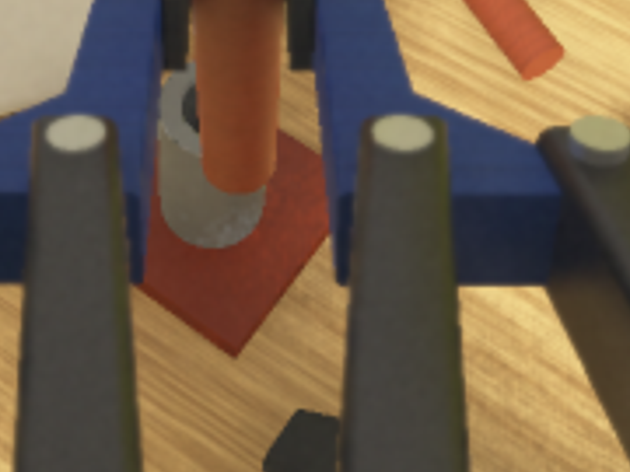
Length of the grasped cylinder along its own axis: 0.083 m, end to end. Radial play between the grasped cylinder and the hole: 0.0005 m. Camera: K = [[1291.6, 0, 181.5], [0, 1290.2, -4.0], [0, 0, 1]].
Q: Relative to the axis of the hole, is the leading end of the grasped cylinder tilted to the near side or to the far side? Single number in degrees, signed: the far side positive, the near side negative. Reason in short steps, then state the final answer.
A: If it were straight, the grasped cylinder would be seen about 28° from end-on
It's seen about 24° from end-on
Its upper end leans 28 - 24 = 4° to the near side, so its leading end points to the far side
So: 4

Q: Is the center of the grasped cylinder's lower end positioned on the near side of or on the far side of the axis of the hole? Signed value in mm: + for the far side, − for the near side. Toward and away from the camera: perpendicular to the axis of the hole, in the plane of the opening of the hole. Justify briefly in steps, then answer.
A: Leading end at [238, 160], hole at [216, 105]
Gap along the axis ≈ 24.8 mm
Pushed straight in, it lands at [232, 234]
Its miss has a component of 128.2 px to the near side
Scale that way ≈ 5.6 px/mm
Offset = 128.2 / 5.6 = 22.9 mm
So: -22.9

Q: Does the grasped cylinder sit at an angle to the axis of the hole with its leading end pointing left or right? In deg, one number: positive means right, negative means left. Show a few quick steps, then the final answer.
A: Leading end at [238, 160]
30 mm back along its center line: [237, 56]
If it were straight, that would be at [247, 44]
The difference has a component of 8.9 px left
At about 8.37 px/mm, that's 8.9 / 8.37 = 1.1 mm
Its upper end leans asin(1.1 / 30) = 2° that way, so its leading end points right
So: 2
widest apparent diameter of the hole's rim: 69 px
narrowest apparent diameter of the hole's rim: 59 px
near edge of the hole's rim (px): [214, 135]
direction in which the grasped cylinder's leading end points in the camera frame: [0.04, 0.52, 0.85]
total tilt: 4 deg
